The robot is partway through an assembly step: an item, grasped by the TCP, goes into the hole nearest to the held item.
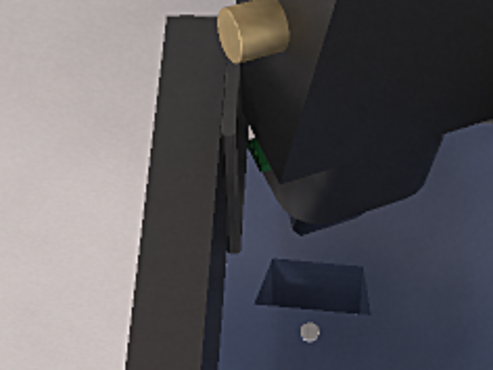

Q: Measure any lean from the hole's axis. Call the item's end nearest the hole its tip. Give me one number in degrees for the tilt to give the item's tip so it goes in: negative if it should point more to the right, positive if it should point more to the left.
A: -10°
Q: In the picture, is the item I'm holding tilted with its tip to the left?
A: Yes
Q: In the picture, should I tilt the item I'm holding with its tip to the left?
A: No
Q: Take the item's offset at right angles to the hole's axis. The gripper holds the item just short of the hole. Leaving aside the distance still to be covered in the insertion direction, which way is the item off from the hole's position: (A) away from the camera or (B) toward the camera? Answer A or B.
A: A
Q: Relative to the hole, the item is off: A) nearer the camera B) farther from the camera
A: B
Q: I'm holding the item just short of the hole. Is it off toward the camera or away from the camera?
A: It's off away from the camera.
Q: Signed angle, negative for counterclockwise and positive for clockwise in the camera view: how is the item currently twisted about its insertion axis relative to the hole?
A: -31°
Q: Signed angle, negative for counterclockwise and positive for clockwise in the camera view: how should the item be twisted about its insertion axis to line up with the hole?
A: 31°
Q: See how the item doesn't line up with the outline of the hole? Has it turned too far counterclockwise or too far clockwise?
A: counterclockwise
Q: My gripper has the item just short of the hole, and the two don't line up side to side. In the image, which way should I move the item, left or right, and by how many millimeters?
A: Left, 0.6 mm
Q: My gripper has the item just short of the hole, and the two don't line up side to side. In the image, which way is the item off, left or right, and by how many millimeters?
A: Right, 0.6 mm
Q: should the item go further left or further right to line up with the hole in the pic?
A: further left
